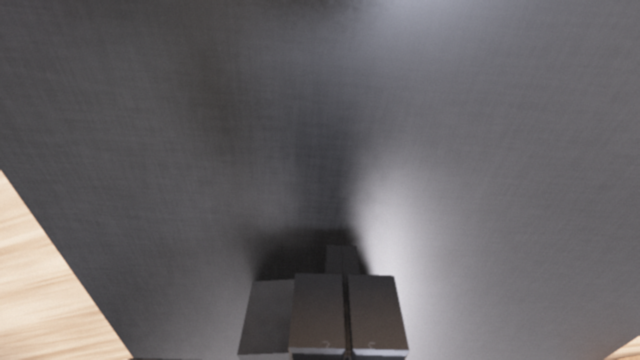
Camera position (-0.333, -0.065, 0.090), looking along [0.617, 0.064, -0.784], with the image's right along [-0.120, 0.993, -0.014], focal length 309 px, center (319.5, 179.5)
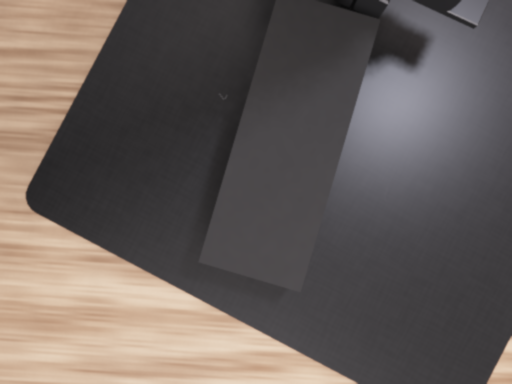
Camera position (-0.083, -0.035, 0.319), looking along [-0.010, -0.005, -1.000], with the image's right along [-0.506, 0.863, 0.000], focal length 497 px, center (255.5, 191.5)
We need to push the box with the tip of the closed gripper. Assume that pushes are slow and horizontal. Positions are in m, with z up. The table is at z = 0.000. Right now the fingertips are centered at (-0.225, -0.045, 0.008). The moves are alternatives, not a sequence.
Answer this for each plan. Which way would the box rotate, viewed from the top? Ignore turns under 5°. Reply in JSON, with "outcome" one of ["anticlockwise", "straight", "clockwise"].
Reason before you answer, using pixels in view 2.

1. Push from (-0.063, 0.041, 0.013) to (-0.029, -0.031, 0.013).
Center of mass: (287, 143)
Path: (346, 288) to (217, 276)
Looking along the push, its line passes 0.085 m left of the center of mass.
Pushing on the left turns it clockwise.
Answer: {"outcome": "clockwise"}

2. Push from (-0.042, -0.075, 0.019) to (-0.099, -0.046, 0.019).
Center of mass: (287, 143)
Path: (164, 222) to (254, 164)
The line of the push goes through the center of mass.
The fingertip meets that side 49° from head-on, so it slides along it, and the force ends up right of the center of mass.
That turns it counterclockwise.
Answer: {"outcome": "anticlockwise"}

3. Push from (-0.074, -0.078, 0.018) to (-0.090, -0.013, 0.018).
Center of mass: (287, 143)
Path: (188, 174) to (293, 205)
Looking along the push, its line passes 0.035 m right of the center of mass.
Pushing on the right turns it counterclockwise.
Answer: {"outcome": "anticlockwise"}
